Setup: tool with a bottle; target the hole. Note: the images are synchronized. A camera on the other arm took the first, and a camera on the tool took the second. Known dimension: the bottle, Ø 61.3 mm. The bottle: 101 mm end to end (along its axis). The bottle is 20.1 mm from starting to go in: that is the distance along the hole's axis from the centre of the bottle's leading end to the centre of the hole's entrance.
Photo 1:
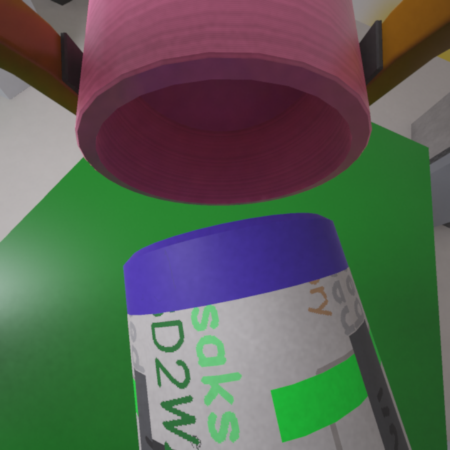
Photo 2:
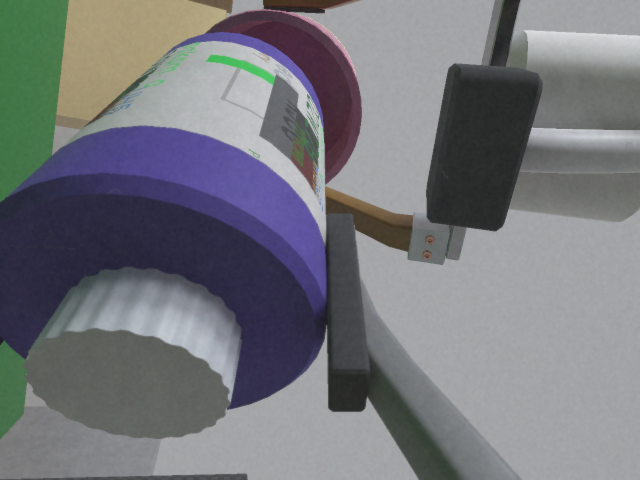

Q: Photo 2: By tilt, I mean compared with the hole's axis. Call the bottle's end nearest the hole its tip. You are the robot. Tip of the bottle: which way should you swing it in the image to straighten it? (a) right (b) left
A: a

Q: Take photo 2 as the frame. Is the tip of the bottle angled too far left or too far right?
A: Too far left

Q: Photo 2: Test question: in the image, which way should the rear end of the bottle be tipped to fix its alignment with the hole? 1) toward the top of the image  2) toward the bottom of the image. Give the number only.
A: 1

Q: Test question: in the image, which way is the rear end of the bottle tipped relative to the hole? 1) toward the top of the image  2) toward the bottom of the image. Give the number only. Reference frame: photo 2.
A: 2

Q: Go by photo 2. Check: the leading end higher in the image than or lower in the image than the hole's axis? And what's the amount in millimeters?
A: 0.4 mm lower
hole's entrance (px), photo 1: [224, 174]
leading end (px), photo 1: [228, 243]
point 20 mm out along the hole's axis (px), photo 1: [225, 241]
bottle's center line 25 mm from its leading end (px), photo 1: [246, 326]
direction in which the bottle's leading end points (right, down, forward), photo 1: [-0.20, -0.95, 0.23]
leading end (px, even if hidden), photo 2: [236, 127]
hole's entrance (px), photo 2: [269, 115]
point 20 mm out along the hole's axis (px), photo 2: [260, 126]
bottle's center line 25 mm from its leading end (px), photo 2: [222, 161]
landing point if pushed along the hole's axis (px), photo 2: [248, 115]
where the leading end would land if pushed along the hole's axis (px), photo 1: [226, 184]
